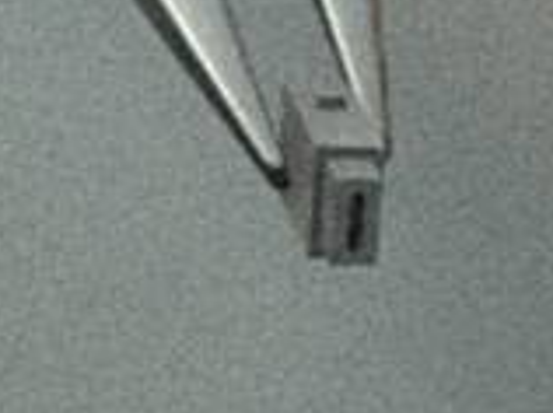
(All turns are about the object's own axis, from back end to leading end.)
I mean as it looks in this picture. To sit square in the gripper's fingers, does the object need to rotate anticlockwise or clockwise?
anticlockwise
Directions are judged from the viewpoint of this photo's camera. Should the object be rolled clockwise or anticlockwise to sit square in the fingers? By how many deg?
19° anticlockwise
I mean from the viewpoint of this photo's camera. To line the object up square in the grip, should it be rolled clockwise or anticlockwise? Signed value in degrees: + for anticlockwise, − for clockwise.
19
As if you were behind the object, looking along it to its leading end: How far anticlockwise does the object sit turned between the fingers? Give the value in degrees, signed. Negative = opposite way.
19
